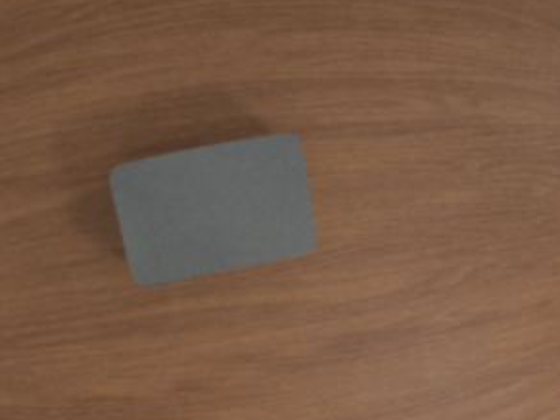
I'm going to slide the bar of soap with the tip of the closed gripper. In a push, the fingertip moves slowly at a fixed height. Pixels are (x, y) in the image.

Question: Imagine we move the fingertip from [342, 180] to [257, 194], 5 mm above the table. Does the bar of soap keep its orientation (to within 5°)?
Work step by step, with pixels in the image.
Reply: In the image, it goes mostly left.
The center of mass is at [213, 206].
The push's line passes through the center of mass.
Pushing left, through the center of mass, slides it with almost no turn.
Answer: Yes
